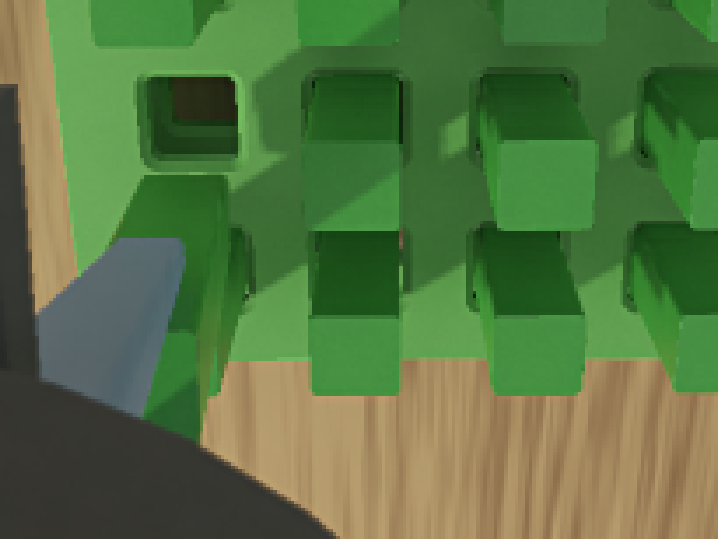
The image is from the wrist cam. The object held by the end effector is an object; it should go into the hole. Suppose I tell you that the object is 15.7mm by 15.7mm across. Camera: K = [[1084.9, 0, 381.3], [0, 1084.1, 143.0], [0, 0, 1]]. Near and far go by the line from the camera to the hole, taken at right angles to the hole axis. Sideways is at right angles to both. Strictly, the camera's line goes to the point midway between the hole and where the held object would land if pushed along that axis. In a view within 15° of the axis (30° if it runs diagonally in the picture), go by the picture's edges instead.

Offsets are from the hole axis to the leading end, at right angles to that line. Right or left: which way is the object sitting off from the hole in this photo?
right
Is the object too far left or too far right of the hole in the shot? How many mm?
Right, 6.4 mm
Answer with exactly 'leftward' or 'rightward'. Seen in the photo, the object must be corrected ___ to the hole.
leftward
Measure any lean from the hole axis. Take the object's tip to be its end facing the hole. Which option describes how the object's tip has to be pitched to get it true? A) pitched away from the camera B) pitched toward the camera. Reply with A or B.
B
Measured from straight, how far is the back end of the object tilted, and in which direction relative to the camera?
8°, toward the camera
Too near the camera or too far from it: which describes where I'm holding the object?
Too far from it.
